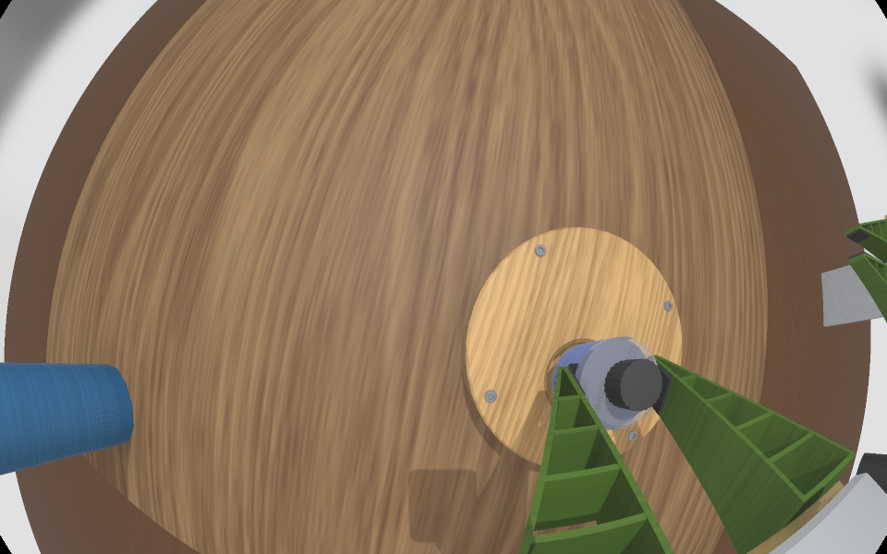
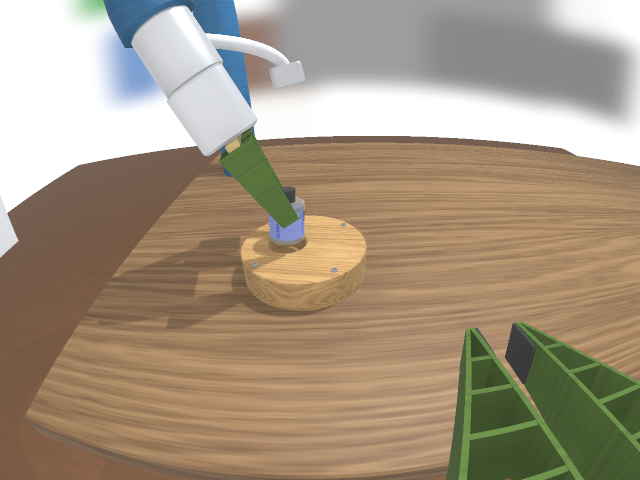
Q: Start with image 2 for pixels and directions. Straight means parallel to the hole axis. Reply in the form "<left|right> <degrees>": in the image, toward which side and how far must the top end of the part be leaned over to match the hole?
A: left 4

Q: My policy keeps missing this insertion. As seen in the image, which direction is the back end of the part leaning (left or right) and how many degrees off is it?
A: Right, 4 degrees

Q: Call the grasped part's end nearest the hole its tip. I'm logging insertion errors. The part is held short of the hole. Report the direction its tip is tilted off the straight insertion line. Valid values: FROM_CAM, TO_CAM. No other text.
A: TO_CAM

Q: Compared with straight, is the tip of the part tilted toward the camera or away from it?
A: The tip is tilted 3° toward the camera.

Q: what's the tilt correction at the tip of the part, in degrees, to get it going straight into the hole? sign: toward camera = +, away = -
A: -3°

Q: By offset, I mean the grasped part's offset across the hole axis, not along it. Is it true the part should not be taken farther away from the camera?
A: Yes

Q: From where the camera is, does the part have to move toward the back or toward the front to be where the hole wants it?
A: front

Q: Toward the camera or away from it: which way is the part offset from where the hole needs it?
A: Away
